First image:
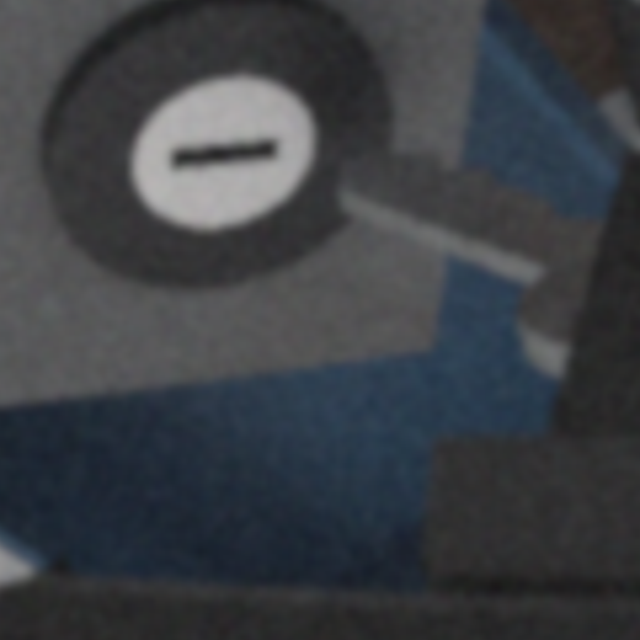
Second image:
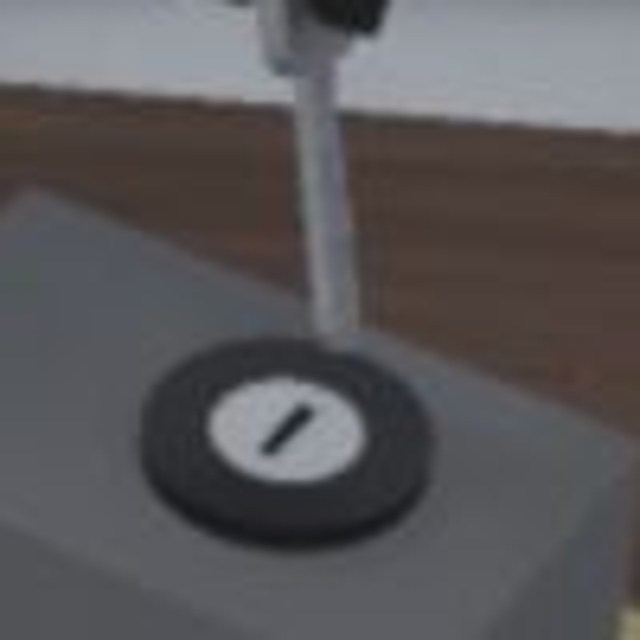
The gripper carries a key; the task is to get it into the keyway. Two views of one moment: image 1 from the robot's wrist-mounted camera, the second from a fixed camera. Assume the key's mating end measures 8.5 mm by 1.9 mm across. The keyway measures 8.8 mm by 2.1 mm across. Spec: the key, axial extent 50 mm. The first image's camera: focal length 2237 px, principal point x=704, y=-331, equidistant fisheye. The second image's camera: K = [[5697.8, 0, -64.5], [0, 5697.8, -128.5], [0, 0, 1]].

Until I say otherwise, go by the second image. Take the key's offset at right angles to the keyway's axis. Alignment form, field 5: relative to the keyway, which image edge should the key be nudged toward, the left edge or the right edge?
Left edge

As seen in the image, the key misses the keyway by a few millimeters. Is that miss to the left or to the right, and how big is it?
To the right, 5 mm

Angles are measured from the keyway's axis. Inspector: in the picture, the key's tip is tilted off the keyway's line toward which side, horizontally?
Right

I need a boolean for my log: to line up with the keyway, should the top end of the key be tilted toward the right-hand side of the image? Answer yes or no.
yes

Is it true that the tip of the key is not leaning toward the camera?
No

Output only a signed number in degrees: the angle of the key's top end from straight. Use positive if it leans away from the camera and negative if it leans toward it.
26

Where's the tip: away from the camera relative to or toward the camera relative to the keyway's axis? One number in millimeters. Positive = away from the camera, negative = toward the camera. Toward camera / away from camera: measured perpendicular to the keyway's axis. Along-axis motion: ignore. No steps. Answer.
9

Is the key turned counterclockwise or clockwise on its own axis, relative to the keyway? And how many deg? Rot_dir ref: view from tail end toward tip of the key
11° counterclockwise

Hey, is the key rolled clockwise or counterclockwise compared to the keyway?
counterclockwise

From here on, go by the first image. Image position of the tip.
x=359, y=167

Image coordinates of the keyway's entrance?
x=224, y=153

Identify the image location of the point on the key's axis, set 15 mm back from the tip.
x=481, y=213

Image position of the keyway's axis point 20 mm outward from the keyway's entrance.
x=298, y=321

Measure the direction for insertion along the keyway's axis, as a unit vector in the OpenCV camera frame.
[-0.42, -0.43, 0.80]

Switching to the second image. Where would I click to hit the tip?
x=343, y=349

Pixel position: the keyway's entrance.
x=287, y=430

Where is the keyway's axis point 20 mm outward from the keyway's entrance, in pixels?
x=300, y=267

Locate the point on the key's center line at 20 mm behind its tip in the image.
x=323, y=146

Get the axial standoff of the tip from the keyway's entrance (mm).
3

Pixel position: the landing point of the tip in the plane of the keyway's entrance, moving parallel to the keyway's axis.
x=340, y=375

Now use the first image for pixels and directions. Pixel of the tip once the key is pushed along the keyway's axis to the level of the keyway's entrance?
x=346, y=142
